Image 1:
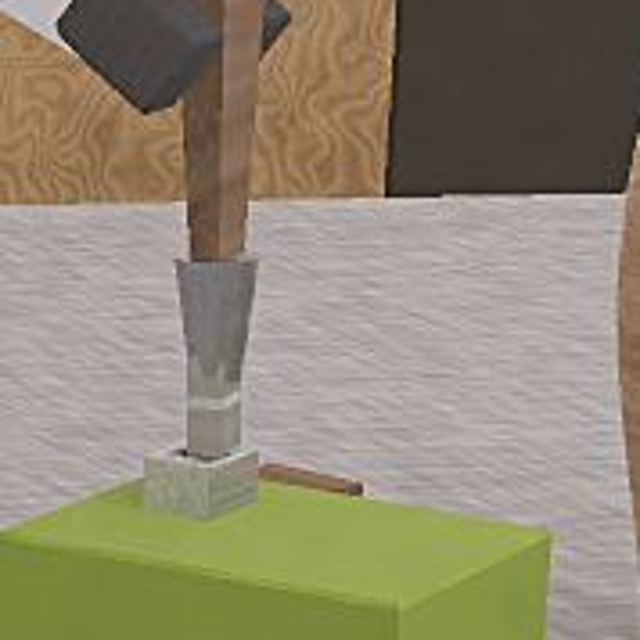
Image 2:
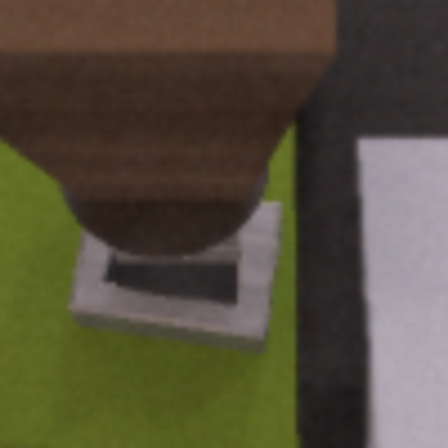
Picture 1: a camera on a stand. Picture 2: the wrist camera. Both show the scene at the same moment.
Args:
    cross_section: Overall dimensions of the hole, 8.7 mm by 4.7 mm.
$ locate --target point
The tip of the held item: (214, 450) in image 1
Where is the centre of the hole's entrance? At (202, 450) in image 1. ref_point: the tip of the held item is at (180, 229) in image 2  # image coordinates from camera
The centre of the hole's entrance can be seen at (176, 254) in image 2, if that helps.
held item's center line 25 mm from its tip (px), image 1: (217, 232)
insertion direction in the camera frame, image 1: [-0.07, 0.95, 0.30]
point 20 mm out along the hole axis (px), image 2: (160, 188)
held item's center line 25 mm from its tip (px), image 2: (161, 157)
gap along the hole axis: 0.2 mm
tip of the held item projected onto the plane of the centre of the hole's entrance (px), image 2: (180, 229)
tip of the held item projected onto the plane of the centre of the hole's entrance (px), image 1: (214, 452)
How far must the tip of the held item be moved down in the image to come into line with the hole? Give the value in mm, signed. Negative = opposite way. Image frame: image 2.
+1.5
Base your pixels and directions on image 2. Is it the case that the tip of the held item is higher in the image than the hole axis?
yes
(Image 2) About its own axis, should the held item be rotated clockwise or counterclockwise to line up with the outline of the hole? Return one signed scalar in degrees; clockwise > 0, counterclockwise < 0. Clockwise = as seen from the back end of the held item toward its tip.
+8
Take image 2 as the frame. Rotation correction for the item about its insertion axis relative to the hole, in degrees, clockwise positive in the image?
+8
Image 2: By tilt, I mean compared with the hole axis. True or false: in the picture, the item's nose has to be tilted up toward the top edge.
False
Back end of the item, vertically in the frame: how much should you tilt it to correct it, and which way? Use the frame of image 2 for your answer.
2°, up
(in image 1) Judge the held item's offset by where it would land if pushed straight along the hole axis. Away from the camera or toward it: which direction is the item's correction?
Away from the camera.
